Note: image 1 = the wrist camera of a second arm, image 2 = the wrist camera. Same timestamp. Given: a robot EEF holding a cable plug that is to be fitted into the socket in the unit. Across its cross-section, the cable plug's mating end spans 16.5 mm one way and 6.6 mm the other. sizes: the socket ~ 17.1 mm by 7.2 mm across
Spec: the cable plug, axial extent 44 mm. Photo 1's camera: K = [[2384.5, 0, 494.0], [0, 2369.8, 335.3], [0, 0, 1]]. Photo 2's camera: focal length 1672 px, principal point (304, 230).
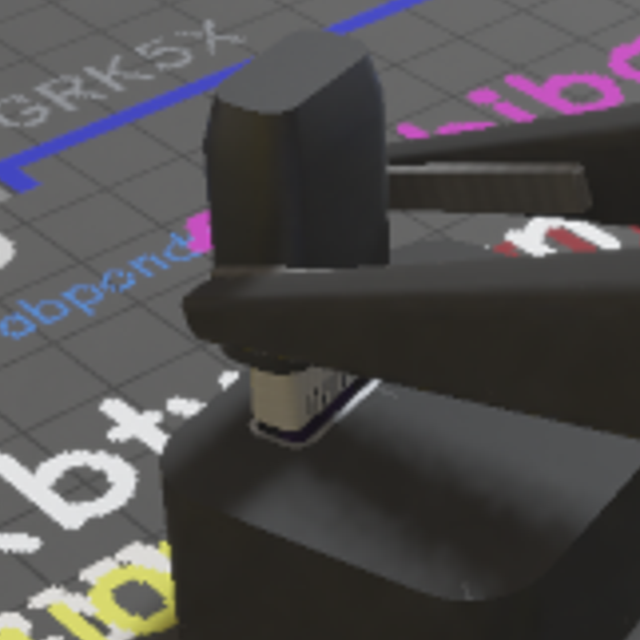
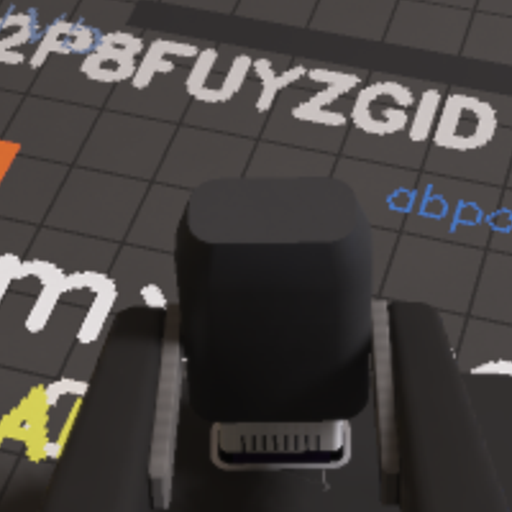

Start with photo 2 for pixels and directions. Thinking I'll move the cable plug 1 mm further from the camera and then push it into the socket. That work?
Not yet. That move goes the wrong way. Shift the cable plug 1 mm nearer to the camera. Then push it straight in.
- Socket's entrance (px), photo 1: (316, 400)
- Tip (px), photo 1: (311, 391)
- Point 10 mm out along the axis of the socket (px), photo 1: (313, 333)
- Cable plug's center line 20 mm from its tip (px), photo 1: (303, 253)
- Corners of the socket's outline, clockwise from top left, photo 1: (251, 428), (332, 356), (380, 373), (301, 446)
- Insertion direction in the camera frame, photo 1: [0.00, 0.82, 0.57]
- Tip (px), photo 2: (280, 432)
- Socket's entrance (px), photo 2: (280, 441)
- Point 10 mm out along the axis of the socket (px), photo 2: (279, 397)
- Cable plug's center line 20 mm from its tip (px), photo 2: (277, 340)
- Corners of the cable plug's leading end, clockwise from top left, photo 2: (220, 413), (341, 411), (342, 451), (219, 453)
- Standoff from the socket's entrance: 1 mm
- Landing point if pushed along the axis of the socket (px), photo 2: (281, 436)
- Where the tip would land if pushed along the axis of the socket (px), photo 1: (311, 398)
